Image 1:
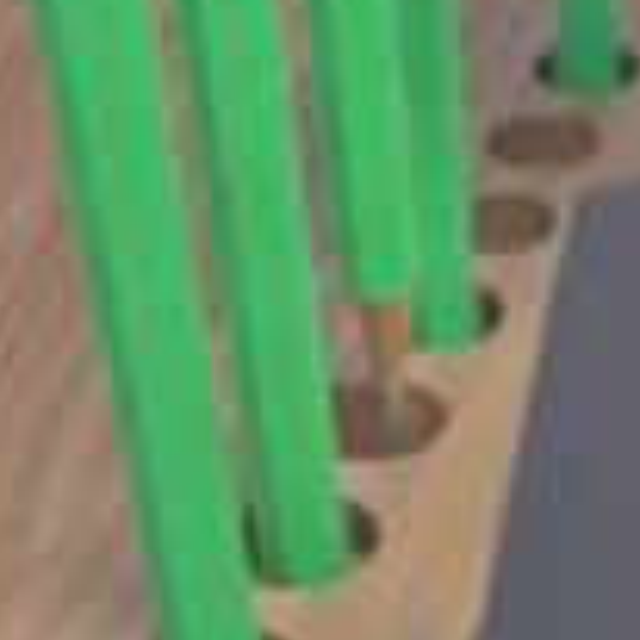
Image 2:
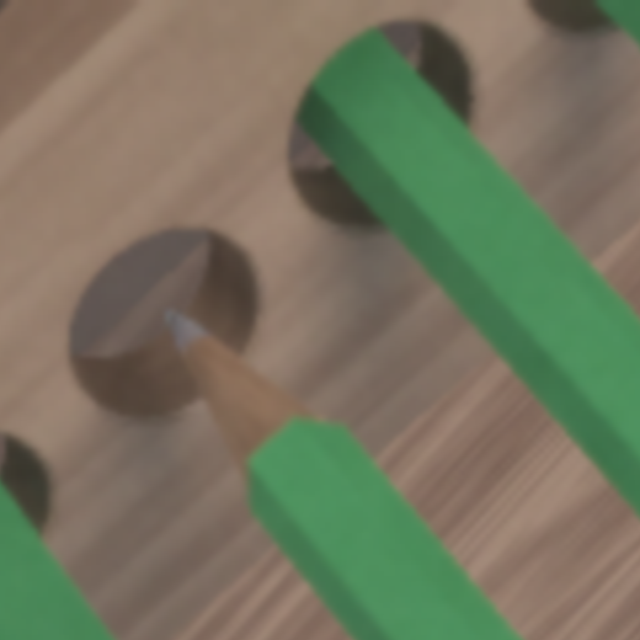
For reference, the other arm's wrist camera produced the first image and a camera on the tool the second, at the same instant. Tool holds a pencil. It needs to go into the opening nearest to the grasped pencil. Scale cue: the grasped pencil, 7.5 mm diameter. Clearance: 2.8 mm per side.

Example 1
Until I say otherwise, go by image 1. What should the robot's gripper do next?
It's lined up and straight, so guide it straight in.
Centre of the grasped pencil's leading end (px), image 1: (393, 413)
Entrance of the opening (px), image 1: (375, 417)
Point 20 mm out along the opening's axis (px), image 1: (355, 233)
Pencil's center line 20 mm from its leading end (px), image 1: (373, 228)
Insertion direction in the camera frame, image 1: [0.03, 0.78, 0.63]
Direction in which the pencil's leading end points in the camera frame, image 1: [0.04, 0.77, 0.64]
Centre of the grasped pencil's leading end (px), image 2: (170, 313)
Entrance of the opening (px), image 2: (168, 330)
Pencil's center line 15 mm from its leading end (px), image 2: (296, 468)
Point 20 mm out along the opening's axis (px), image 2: (333, 537)
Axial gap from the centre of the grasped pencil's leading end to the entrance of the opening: 1.4 mm
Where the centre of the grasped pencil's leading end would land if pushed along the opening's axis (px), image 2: (159, 299)
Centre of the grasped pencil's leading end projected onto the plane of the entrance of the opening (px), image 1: (395, 425)
